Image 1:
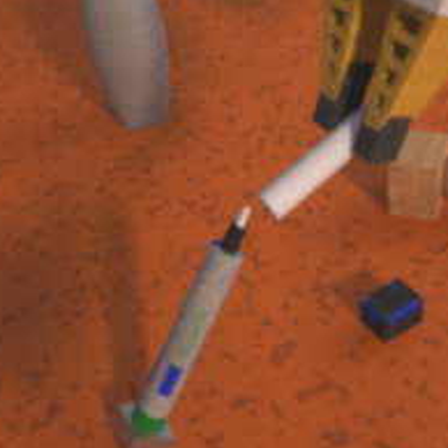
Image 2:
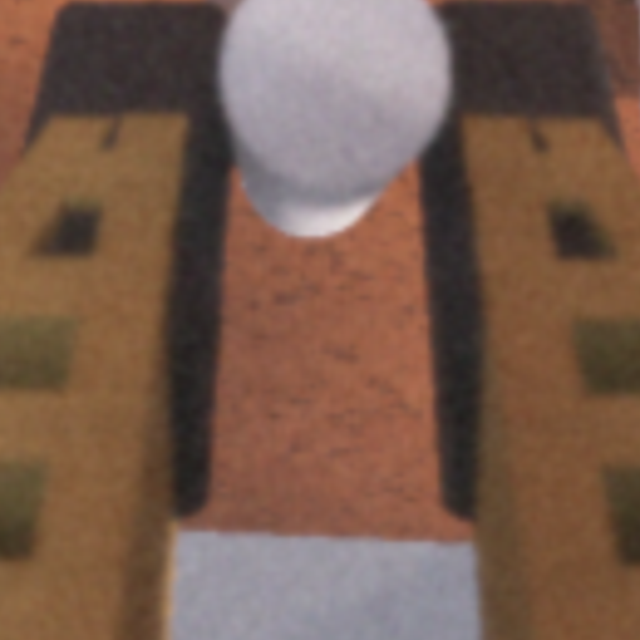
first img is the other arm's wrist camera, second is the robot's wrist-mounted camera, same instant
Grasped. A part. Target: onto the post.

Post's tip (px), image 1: (247,207)
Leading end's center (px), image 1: (267,207)
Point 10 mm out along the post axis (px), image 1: (259,181)
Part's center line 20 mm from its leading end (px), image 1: (314,167)
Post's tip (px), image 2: (253,183)
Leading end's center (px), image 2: (309,162)
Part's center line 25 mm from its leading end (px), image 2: (318,132)
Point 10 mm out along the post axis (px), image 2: (248,257)
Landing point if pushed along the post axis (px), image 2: (309,140)
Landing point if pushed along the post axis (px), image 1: (263,216)
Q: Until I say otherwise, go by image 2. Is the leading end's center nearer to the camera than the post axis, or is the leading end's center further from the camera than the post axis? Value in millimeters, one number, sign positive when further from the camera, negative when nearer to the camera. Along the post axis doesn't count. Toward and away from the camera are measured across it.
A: -4
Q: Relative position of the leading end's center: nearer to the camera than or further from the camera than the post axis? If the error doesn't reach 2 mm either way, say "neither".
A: Nearer
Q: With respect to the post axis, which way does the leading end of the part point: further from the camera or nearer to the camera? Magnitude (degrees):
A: 34° further
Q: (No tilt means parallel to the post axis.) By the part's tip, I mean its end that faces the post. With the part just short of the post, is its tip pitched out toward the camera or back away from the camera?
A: Back away from the camera
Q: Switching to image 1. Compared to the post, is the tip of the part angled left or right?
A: Left.
